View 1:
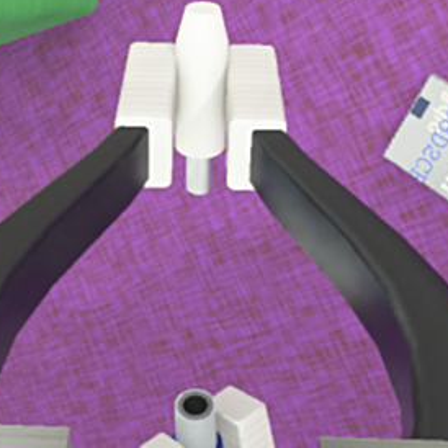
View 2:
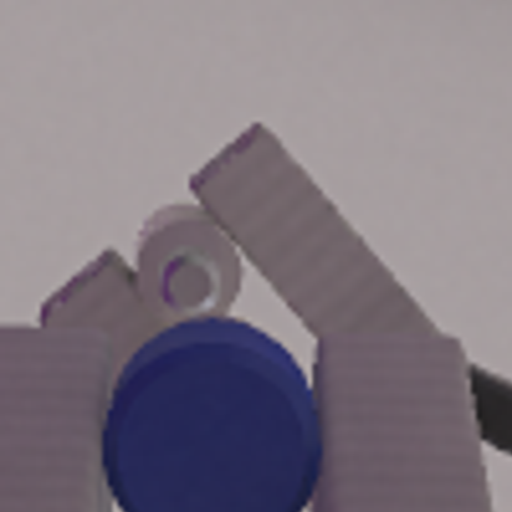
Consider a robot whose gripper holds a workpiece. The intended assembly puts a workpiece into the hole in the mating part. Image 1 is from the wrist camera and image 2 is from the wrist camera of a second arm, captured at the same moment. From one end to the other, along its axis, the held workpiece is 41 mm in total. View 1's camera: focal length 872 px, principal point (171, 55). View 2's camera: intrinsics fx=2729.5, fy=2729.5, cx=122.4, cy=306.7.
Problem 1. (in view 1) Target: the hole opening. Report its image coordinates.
(195, 405)
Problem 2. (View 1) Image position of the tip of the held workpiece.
(199, 190)
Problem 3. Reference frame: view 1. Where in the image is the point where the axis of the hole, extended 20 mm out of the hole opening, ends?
(193, 341)
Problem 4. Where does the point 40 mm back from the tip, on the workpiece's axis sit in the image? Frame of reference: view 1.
(202, 14)
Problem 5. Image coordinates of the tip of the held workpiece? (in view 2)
(190, 285)
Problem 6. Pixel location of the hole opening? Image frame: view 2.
(212, 387)
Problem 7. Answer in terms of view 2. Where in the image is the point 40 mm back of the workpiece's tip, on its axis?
(182, 246)
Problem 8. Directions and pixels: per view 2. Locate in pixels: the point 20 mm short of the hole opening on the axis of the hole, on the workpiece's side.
(213, 343)
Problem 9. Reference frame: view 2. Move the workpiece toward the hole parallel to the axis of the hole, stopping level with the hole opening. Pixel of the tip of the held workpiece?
(180, 400)
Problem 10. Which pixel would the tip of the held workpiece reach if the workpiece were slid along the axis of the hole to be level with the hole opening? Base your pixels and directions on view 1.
(204, 403)
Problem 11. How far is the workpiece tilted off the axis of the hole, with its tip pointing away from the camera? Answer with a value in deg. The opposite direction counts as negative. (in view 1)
0
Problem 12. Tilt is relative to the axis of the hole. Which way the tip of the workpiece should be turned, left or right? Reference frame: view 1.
It should be turned to the right.
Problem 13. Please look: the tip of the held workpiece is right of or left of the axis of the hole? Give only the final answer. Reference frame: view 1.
right
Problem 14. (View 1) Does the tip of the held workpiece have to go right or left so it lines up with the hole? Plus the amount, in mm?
left, 2 mm
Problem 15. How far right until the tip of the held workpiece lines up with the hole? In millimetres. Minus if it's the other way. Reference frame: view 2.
2
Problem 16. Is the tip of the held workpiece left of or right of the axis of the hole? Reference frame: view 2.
left
